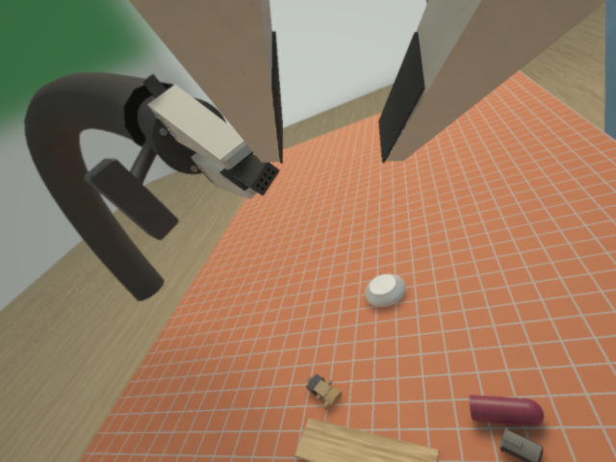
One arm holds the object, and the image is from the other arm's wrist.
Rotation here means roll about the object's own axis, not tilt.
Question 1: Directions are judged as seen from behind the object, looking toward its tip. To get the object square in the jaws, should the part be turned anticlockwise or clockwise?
Anticlockwise
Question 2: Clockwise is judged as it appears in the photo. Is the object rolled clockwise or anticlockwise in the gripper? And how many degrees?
Anticlockwise, 18.2°
